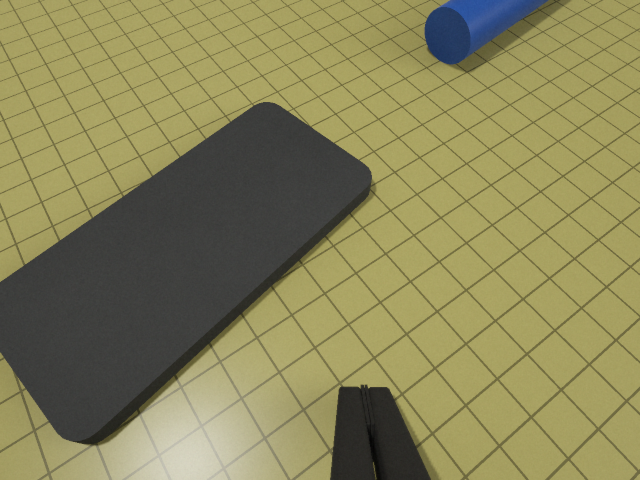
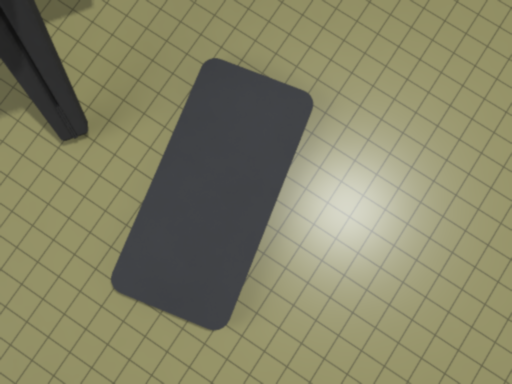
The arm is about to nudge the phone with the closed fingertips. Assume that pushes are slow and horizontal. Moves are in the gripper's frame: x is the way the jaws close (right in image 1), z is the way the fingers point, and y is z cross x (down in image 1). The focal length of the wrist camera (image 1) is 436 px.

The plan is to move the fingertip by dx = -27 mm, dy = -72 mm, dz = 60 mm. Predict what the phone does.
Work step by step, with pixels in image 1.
The push goes from (363, 401) to (293, 170).
In image 1, it goes mostly up.
The center of mass is at (194, 239).
The push's line passes right of the center of mass.
Pushing up, right of the center of mass, turns it counterclockwise.
Answer: It slides, and turns counterclockwise by about 25° (seen from above).
